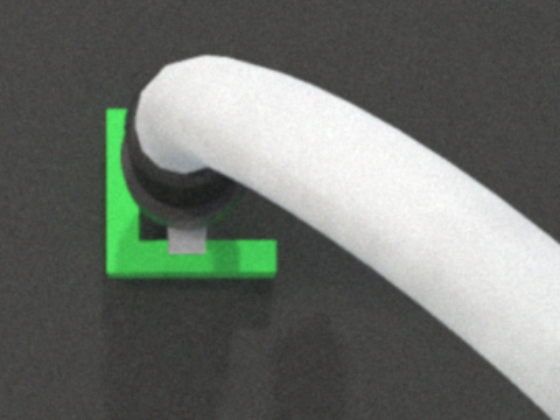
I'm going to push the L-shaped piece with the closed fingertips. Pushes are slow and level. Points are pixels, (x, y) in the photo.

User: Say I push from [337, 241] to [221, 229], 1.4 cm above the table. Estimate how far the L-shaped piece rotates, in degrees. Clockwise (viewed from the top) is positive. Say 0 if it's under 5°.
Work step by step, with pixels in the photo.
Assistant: In the photo, it goes mostly left.
The center of mass is at [161, 224].
The push's line passes through the center of mass.
Pushing left, through the center of mass, slides it with almost no turn.
Answer: 0
